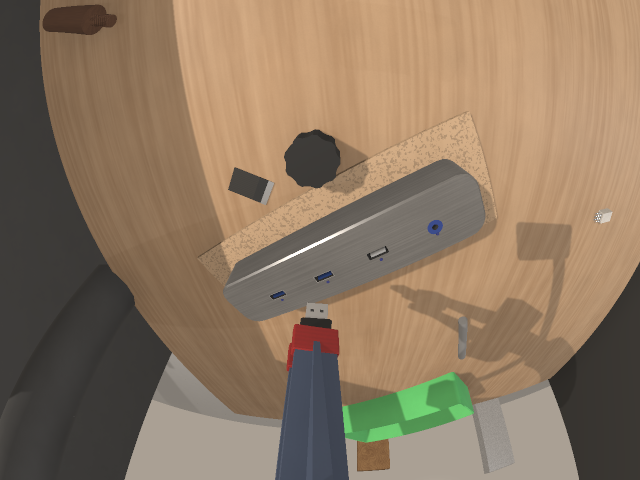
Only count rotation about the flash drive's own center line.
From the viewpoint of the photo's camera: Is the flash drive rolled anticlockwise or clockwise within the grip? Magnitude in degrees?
10 deg anticlockwise
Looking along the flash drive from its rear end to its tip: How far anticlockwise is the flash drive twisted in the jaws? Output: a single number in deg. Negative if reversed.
10
